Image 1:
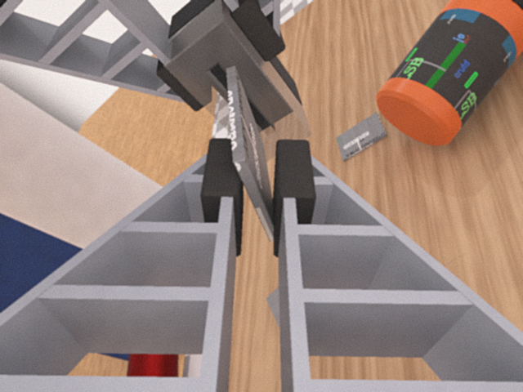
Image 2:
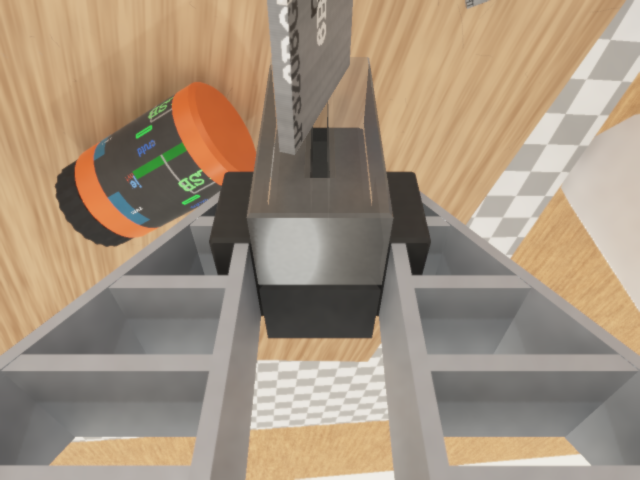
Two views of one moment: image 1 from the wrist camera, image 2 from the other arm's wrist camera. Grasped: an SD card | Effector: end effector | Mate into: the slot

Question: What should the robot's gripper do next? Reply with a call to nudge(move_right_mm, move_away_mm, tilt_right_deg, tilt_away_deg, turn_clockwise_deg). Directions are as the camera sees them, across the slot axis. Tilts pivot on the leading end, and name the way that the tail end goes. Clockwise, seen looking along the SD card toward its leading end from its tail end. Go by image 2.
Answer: nudge(0.2, 0.0, 0, 0, -19)
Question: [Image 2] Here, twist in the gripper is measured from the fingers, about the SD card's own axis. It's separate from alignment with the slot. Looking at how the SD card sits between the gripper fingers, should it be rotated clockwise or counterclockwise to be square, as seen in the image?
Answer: Clockwise
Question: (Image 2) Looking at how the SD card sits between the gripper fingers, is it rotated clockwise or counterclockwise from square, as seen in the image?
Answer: Counterclockwise
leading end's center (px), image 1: [246, 109]
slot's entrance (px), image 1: [245, 104]
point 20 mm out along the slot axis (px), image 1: [251, 156]
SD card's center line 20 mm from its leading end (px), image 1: [253, 163]
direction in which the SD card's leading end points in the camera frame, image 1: [-0.10, -0.72, 0.68]
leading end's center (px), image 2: [318, 104]
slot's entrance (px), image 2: [320, 119]
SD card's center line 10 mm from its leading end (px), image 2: [318, 34]
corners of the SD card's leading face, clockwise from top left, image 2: [337, 64], [349, 66], [295, 156], [279, 152]
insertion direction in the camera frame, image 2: [0.00, 0.66, 0.75]
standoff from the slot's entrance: 2.5 mm
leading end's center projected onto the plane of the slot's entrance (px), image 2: [318, 119]
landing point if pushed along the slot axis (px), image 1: [245, 104]
